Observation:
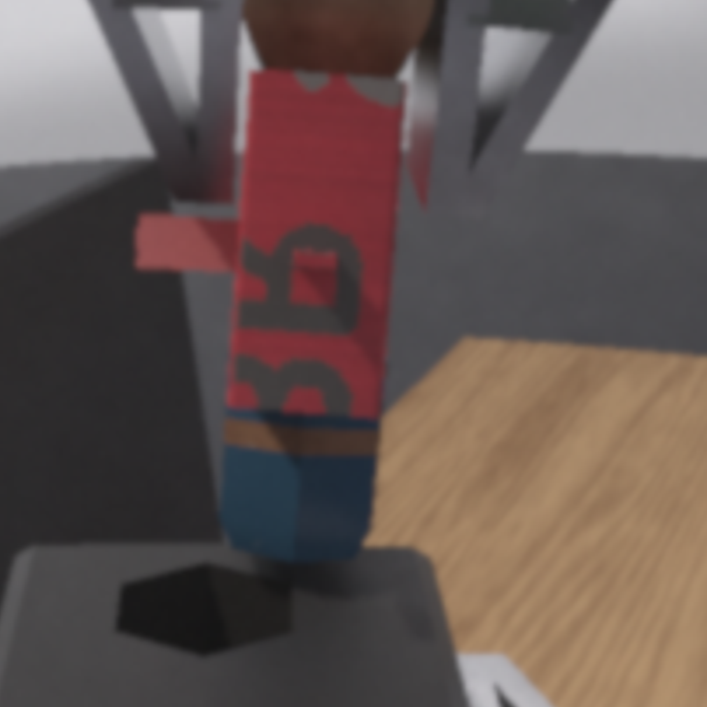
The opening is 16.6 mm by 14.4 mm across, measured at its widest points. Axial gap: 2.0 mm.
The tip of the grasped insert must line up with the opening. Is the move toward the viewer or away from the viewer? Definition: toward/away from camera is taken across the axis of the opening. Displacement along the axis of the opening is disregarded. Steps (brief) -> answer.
Tip at [294, 546], opening at [205, 606]
Gap along the axis ≈ 2.0 mm
Pushed straight in, it lands at [293, 567]
Its miss has a component of 40.8 px away from the viewer
Scale that way ≈ 5.47 px/mm
Offset = 40.8 / 5.47 = 7.5 mm
Answer: Toward
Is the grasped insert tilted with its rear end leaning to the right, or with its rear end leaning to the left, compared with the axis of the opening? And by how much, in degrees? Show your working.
Tip at [294, 546]
30 mm back along its center line: [320, 194]
If it were straight, that would be at [303, 202]
The difference has a component of 19.8 px to the right
At about 12.68 px/mm, that's 19.8 / 12.68 = 1.6 mm
Its rear end leans asin(1.6 / 30) = 3° that way, so its tip points to the left
Answer: Right, 3°
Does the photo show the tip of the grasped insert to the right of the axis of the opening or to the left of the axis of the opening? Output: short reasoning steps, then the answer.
Tip at [294, 546], opening at [205, 606]
Gap along the axis ≈ 2.0 mm
Pushed straight in, it lands at [293, 567]
Its miss has a component of 87.5 px to the right
Scale that way ≈ 11.95 px/mm
Offset = 87.5 / 11.95 = 7.3 mm
Answer: Right
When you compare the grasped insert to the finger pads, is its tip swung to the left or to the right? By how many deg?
Left, 2°
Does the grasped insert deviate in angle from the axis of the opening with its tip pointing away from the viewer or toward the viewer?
Toward
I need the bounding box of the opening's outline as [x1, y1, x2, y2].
[115, 564, 294, 654]
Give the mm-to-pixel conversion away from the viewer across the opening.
5.8
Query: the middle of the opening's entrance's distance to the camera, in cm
12.2 cm
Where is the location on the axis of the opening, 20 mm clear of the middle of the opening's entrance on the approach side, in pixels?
[204, 375]
